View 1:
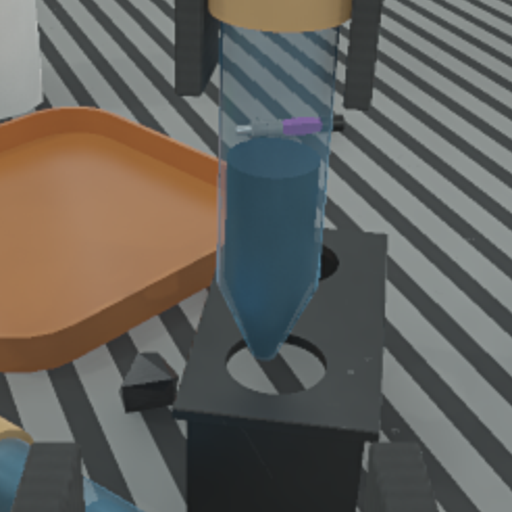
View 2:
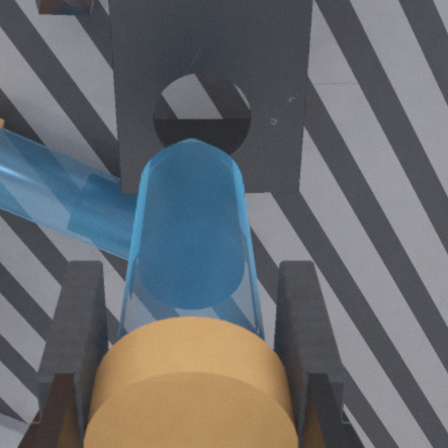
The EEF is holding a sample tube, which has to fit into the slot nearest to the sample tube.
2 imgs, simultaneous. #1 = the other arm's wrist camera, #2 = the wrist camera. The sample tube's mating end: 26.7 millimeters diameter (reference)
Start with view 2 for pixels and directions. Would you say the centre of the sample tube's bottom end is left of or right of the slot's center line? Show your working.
Leading end at (191, 148), slot at (202, 119)
Gap along the axis ≈ 7.1 mm
Pushed straight in, it lands at (191, 138)
Its miss has a component of 10.8 px left
Scale that way ≈ 3.39 px/mm
Offset = 10.8 / 3.39 = 3.2 mm
Answer: left
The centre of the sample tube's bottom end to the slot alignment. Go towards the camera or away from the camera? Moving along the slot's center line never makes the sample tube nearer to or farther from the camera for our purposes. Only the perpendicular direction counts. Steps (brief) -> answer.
View 2: leading end at (191, 148), slot at (202, 119)
View 1: leading end at (263, 353), slot at (276, 362)
Let g be the gap along the axis, d the offset away from view 2's camera, and s the offset to the right in view 2
s ≈ -3.2 mm
In view 2 it looks 8.3 mm out along the axis: 0.4 g + 0.92 d + 0.02 s = 8.3
In view 1 it looks 2.1 mm out along the axis: 0.8 g - 0.6 d - 0.04 s = 2.1
Solving: g = 7.0 mm, d = 6.0 mm
Answer: towards
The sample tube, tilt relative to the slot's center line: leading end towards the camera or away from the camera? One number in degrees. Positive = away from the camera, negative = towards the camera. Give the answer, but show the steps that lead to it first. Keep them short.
If it were straight, the sample tube would be seen about 26° from end-on
It's seen about 25° from end-on
Its rear end leans 26 - 25 = 1° towards the camera, so its leading end points away from the camera
Answer: 1
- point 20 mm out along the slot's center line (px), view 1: (279, 303)
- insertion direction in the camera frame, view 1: [-0.02, 0.82, 0.57]
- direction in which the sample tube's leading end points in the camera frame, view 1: [-0.02, 0.83, 0.56]
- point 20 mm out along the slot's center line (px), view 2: (203, 149)
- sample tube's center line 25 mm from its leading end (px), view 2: (191, 190)
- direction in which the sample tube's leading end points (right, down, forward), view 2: [0.00, -0.46, 0.89]
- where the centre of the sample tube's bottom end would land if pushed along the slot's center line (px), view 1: (262, 373)
